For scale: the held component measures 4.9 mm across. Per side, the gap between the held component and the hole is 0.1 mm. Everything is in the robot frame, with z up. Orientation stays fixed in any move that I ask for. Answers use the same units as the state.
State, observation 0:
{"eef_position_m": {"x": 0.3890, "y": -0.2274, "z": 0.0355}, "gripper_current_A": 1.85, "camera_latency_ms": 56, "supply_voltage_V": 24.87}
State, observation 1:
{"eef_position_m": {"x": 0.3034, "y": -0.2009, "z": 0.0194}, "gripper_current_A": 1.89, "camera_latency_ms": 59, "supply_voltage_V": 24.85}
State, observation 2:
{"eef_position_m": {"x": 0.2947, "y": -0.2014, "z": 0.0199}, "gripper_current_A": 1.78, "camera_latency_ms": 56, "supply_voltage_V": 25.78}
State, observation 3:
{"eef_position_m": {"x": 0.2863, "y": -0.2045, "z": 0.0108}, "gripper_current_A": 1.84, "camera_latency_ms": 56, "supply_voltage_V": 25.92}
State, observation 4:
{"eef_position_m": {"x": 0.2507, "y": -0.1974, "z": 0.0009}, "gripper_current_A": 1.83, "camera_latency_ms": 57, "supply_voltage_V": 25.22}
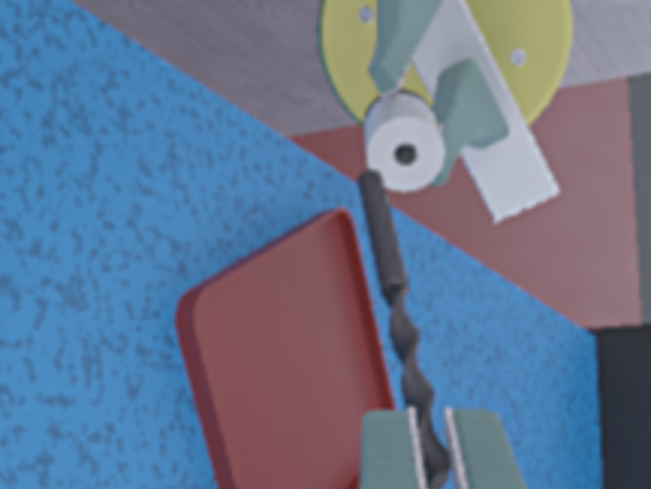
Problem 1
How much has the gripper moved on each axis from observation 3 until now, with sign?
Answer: {"x": -0.0356, "y": 0.0071, "z": -0.0099}
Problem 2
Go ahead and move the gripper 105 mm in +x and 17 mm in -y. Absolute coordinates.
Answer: {"x": 0.3557, "y": -0.2144, "z": 0.0009}
